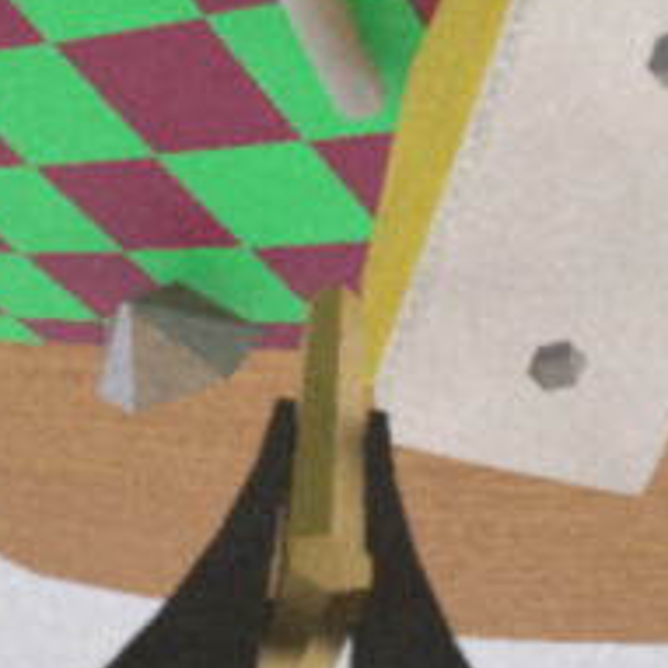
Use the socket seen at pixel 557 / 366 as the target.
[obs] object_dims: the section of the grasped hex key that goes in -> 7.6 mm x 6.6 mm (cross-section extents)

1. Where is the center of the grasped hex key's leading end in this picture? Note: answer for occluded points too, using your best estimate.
(334, 308)
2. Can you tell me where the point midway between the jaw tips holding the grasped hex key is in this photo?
(330, 418)
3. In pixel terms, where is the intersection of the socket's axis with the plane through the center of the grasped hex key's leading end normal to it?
(560, 377)
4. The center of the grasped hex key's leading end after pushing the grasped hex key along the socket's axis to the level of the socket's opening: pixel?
(334, 298)
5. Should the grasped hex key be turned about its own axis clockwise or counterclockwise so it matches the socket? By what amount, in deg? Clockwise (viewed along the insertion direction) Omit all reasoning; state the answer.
clockwise, 1°
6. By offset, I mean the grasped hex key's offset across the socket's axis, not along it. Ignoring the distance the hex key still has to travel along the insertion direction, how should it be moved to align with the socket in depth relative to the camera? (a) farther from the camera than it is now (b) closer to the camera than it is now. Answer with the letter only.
a
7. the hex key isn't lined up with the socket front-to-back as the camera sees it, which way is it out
forward, toward the camera
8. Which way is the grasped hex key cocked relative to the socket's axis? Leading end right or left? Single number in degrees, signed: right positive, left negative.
0
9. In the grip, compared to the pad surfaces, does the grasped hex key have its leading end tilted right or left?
left
